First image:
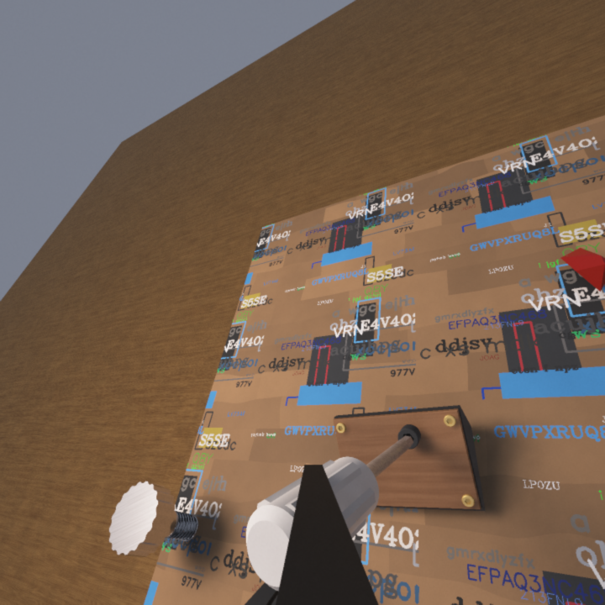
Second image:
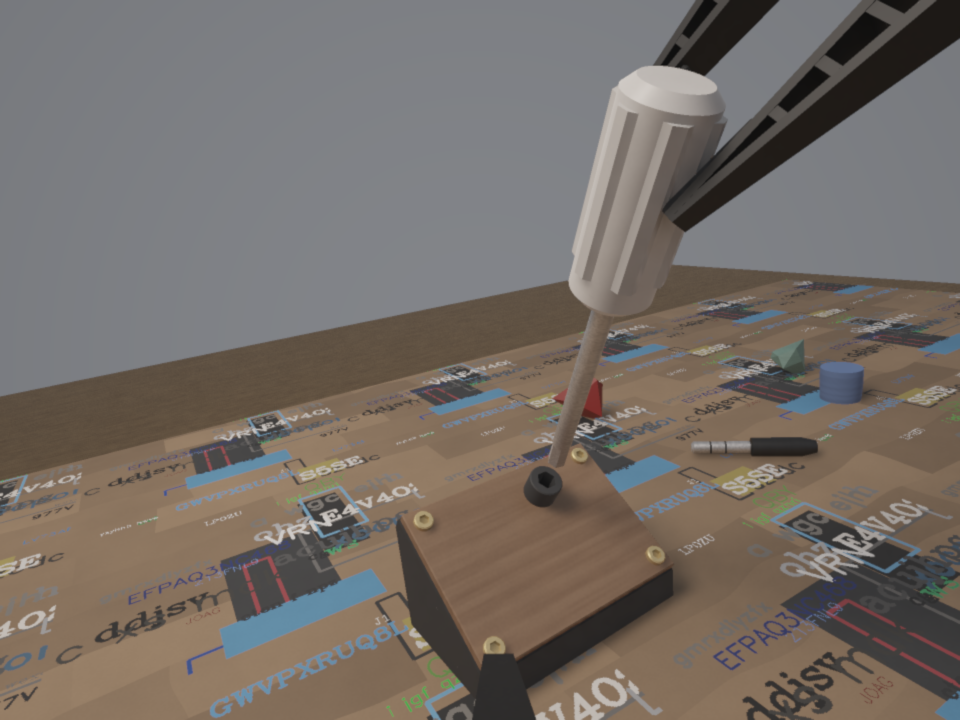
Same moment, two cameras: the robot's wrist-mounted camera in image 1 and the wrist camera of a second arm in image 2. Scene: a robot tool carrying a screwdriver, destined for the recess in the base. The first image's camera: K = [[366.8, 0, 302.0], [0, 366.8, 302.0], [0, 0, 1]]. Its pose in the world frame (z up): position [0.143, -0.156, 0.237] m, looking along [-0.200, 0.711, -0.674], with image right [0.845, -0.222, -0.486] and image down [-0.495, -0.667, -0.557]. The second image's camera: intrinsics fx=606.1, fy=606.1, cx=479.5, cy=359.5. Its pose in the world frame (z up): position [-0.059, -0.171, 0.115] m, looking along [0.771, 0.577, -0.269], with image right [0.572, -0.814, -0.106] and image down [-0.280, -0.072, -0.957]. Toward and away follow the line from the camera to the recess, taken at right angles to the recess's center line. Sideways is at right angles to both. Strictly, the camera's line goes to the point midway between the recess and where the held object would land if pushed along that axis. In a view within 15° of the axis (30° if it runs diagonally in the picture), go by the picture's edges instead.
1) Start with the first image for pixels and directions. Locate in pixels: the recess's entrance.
[407, 439]

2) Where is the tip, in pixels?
[408, 441]

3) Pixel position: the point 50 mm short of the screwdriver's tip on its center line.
[375, 467]

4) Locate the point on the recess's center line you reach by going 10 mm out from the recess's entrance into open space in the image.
[404, 444]

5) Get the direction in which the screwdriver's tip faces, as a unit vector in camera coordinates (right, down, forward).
[0.54, 0.07, 0.84]

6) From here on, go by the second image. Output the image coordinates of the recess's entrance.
[546, 479]

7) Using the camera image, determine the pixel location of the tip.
[556, 461]

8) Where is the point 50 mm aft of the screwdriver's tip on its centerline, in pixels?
[588, 358]

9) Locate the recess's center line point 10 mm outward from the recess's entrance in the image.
[555, 464]

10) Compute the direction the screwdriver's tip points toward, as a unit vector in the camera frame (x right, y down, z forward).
[-0.11, 0.73, 0.67]

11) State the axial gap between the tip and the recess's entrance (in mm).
8 mm

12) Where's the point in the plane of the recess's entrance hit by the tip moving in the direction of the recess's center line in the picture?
[548, 474]

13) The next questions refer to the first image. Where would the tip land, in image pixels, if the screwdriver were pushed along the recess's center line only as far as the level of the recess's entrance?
[411, 436]

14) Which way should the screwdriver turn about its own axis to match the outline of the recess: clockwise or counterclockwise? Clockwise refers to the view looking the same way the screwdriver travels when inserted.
counterclockwise

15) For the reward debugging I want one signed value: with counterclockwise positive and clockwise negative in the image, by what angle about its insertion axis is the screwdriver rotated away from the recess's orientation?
-12°

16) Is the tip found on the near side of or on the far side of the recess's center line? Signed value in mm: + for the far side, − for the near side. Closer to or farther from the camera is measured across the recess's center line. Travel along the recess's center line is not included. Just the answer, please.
-3

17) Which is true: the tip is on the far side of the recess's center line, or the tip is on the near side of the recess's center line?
near side

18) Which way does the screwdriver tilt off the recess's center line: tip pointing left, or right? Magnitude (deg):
right, 7°

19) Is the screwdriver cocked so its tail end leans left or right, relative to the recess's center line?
left

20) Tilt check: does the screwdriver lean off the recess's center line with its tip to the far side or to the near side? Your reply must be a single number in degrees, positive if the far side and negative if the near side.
1

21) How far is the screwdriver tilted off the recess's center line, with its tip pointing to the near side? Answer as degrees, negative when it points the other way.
-1
